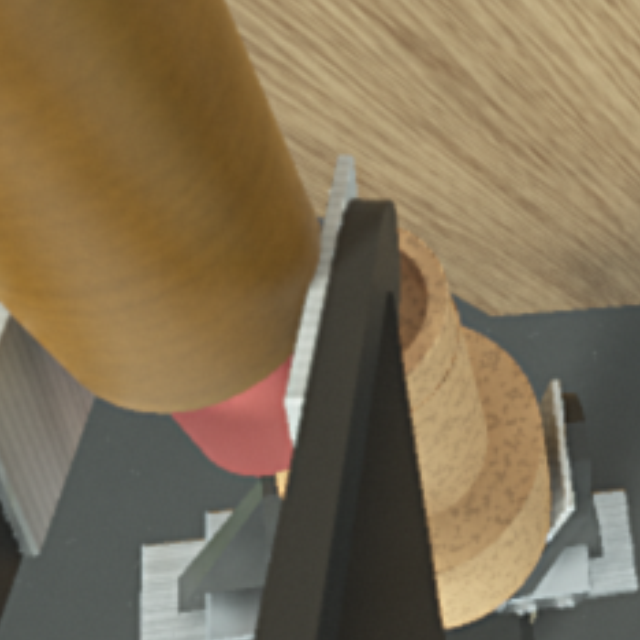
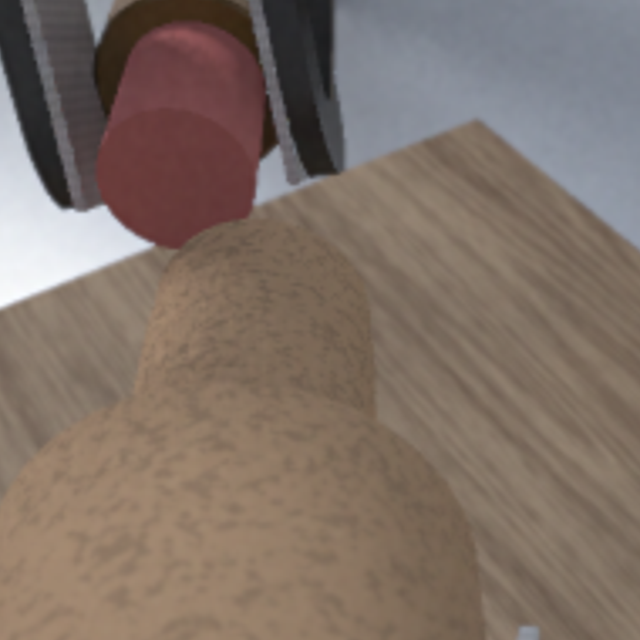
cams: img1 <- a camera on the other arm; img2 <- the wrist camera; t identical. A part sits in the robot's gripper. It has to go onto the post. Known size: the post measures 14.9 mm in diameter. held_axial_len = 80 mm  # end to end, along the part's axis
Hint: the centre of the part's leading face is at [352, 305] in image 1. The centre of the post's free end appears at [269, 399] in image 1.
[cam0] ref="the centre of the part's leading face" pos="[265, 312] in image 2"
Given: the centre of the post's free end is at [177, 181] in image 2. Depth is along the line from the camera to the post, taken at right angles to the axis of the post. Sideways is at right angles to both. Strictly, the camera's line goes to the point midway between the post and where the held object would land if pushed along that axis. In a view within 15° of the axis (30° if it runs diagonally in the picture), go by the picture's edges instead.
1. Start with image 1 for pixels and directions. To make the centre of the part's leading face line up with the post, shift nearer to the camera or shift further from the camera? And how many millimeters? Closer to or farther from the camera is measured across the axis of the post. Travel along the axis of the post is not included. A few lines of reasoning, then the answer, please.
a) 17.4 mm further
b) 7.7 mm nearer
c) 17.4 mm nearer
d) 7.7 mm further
Image 1: leading end at [352, 305], post at [269, 399]
Image 2: leading end at [265, 312], post at [177, 181]
Let g be the gap along the axis, d the offset away from image 1's camera, and s the offset to the right in image 1
s ≈ 11.3 mm
In image 1 it looks -3.3 mm out along the axis: 0.41 g - 0.91 d + 0.09 s = -3.3
In image 2 it looks 10.6 mm out along the axis: 0.39 g + 0.92 d + 0.09 s = 10.6
Solving: g = 6.5 mm, d = 7.7 mm
Answer: b
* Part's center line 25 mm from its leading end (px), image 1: [386, 387]
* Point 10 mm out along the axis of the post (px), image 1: [290, 431]
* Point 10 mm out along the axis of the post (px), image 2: [168, 222]
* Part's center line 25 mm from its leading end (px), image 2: [254, 439]
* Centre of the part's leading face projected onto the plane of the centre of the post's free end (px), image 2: [267, 284]
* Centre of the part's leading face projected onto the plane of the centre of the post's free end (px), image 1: [341, 280]
